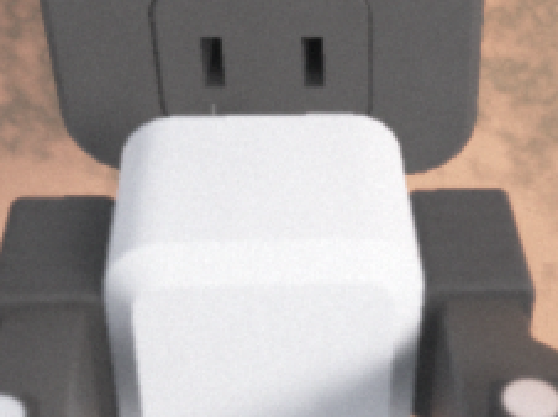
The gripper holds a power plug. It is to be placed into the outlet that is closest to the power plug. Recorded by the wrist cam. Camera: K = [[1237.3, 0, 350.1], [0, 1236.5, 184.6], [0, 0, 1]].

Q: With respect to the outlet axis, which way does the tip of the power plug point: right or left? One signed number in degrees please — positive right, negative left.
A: -4.8
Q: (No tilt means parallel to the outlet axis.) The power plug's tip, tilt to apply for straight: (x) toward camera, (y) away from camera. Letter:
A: x
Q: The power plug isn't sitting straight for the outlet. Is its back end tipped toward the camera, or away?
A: Toward
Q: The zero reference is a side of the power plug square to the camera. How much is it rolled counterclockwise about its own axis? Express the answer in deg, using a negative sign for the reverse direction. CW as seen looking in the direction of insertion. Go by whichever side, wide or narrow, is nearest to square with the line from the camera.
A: 0.0
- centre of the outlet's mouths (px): [263, 62]
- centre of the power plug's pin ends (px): [261, 118]
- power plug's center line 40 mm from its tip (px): [265, 351]
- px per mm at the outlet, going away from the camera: 6.6
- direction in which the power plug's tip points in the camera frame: [-0.07, -0.59, 0.80]
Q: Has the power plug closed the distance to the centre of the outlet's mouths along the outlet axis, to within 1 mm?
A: no
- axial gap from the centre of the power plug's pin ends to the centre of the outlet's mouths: 10.5 mm
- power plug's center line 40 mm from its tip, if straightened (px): [227, 365]
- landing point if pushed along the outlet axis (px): [267, 69]
